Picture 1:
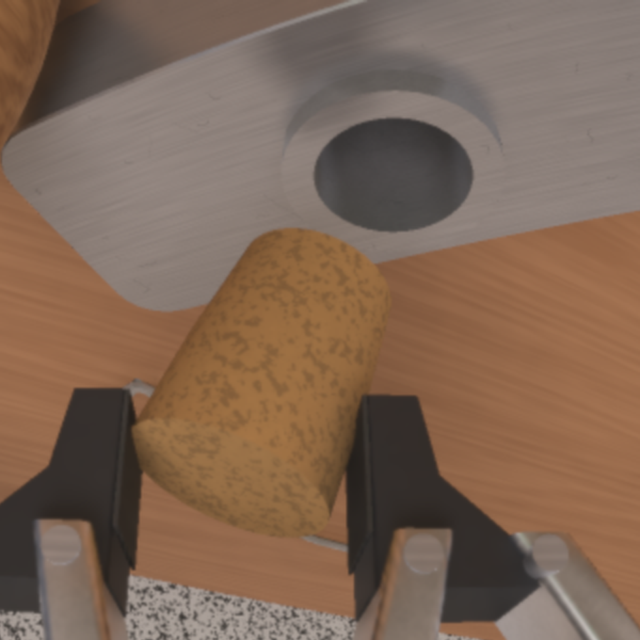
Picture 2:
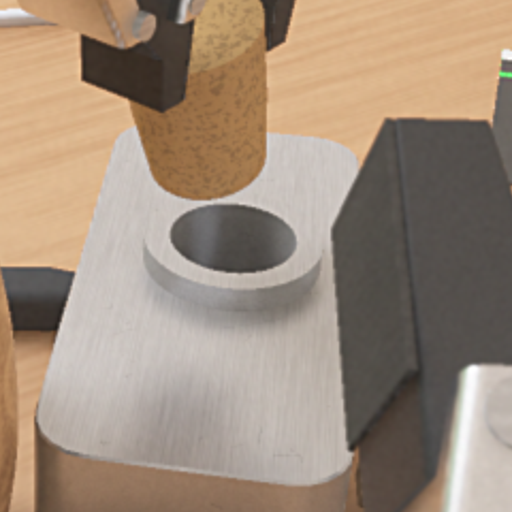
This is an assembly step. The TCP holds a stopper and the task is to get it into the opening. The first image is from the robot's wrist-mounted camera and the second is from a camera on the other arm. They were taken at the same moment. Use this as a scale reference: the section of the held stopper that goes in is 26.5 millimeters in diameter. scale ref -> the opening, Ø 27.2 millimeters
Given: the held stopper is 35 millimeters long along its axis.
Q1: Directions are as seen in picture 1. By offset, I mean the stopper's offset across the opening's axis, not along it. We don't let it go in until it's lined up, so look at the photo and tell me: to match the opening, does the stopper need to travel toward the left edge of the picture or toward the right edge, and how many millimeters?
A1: Toward the right edge, 12.3 mm
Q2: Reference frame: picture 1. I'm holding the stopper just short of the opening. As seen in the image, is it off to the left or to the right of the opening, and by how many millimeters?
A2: To the left, 12.3 mm
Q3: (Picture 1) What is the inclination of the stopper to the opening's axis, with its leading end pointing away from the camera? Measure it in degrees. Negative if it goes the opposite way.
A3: 3
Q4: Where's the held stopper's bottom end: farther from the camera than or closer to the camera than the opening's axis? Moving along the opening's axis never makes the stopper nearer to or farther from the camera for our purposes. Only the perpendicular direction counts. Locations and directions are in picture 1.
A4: closer
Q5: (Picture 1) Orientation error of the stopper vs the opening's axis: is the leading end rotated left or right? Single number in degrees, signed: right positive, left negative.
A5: 17
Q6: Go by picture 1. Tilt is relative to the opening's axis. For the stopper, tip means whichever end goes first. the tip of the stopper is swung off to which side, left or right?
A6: right
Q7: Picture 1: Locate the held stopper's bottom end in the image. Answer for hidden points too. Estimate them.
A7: (316, 285)
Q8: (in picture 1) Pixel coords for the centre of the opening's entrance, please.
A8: (393, 178)
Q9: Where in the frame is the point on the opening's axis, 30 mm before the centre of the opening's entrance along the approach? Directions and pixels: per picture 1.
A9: (399, 319)
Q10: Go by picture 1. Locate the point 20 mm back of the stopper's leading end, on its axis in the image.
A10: (268, 390)
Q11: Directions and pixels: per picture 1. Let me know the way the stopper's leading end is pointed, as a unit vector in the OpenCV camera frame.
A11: [0.37, -0.82, 0.43]
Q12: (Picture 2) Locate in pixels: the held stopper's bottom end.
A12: (207, 158)
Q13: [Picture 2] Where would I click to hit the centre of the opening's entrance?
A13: (233, 237)
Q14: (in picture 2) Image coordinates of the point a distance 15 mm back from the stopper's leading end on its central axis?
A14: (199, 103)
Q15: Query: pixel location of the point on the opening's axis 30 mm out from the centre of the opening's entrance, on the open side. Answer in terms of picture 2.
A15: (243, 114)
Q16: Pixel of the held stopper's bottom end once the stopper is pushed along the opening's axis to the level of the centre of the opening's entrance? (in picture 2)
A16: (199, 262)
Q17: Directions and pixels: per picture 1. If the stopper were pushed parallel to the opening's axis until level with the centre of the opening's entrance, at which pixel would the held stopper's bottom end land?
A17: (320, 170)
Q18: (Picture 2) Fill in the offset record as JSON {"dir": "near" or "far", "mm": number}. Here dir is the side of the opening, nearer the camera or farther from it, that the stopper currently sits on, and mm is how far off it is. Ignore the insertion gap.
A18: {"dir": "near", "mm": 10.6}
